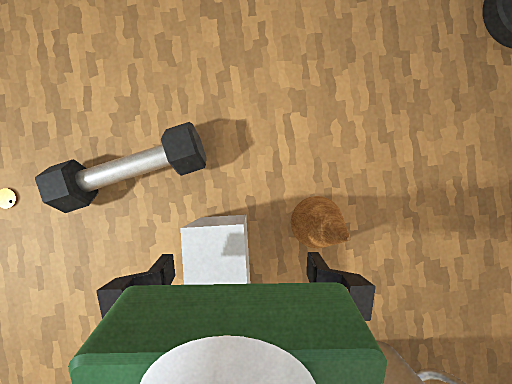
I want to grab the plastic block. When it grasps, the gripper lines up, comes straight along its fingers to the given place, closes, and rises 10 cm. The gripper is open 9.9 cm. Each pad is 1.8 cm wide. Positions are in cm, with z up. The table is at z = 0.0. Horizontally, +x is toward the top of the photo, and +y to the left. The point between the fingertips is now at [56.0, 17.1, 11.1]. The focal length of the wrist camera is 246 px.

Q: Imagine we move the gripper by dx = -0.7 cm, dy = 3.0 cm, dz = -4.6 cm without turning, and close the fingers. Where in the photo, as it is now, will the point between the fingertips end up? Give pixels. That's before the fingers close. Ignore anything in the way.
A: [211, 256]

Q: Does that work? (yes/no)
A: yes

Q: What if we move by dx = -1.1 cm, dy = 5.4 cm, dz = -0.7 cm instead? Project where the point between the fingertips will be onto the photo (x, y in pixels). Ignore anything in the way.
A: [171, 275]

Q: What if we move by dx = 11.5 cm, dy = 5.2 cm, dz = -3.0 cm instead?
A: [182, 120]

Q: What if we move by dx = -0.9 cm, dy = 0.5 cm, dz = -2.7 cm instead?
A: [237, 264]

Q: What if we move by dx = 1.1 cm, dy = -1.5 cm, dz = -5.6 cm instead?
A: [259, 235]

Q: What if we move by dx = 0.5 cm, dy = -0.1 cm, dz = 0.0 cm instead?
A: [242, 257]

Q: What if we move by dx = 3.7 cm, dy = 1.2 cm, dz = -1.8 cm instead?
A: [227, 211]

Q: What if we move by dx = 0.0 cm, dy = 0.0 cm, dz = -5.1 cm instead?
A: [243, 247]

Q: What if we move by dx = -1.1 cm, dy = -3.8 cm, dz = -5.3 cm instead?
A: [282, 258]
